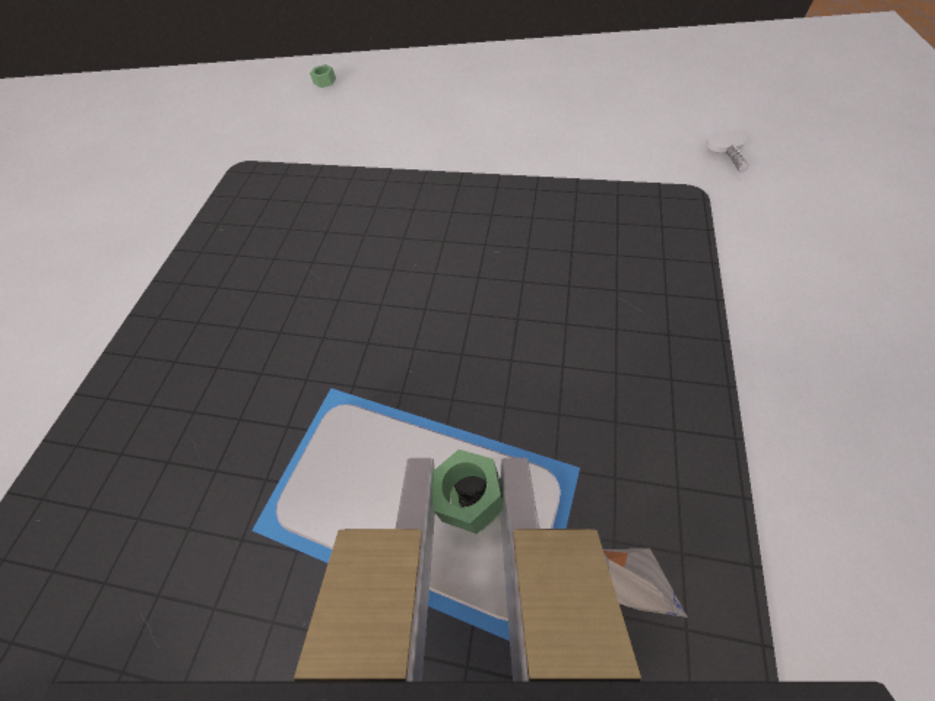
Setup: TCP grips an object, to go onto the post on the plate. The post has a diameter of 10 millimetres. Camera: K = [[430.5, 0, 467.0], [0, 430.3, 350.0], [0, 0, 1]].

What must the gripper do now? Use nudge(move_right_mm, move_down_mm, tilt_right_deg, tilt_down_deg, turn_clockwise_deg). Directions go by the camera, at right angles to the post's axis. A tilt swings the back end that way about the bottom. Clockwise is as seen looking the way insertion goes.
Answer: nudge(-0.5, -6.1, 7, 9, 0)

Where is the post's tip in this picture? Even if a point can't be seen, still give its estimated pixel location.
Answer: (469, 475)

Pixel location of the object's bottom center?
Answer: (470, 496)

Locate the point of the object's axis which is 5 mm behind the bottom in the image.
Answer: (466, 489)

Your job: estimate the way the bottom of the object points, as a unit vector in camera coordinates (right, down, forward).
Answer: [0.20, 0.62, 0.76]

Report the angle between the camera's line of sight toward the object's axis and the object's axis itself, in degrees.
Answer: 23°

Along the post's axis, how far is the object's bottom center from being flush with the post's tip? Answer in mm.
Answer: Unclear from nearly end-on: probably 0 to 10 mm. A side view would settle it.

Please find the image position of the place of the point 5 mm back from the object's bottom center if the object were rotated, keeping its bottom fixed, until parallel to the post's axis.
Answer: (469, 492)

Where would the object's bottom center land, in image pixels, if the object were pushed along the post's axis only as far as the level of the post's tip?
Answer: (471, 498)
